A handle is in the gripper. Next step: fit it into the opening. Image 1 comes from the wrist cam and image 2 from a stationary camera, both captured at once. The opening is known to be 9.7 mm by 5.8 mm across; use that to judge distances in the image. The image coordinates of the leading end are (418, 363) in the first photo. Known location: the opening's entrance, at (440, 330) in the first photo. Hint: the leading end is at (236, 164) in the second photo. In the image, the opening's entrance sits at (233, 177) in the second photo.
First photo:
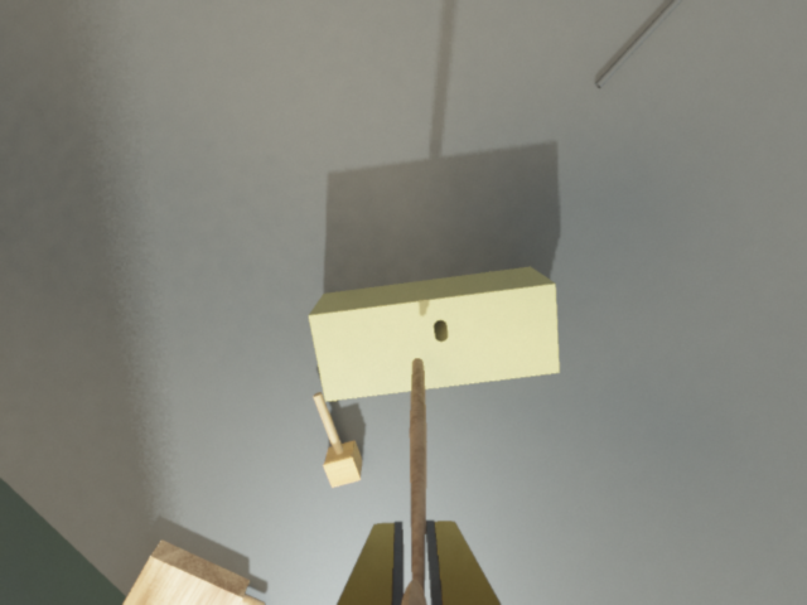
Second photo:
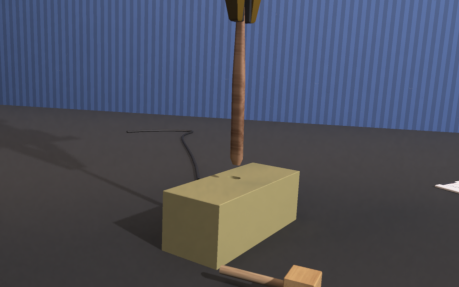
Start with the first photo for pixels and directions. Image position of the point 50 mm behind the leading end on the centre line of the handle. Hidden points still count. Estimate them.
(418, 433)

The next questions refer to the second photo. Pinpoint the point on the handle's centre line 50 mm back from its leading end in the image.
(238, 83)

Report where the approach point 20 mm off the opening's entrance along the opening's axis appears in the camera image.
(235, 147)

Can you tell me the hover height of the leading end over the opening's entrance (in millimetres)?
11.8 mm

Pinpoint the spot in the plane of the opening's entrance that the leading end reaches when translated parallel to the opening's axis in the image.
(235, 183)

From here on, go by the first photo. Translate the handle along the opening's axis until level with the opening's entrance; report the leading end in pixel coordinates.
(417, 352)

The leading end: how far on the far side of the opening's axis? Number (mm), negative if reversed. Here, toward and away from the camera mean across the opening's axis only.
+7.7

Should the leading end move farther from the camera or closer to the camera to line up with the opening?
Closer

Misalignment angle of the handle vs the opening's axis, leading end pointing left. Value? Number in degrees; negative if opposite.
-2

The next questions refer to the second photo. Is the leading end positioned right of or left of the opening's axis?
Right

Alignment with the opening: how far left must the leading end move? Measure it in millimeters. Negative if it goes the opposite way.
+1.2

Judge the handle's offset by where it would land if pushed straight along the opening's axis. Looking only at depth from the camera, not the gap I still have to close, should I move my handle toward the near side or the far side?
Toward the far side.
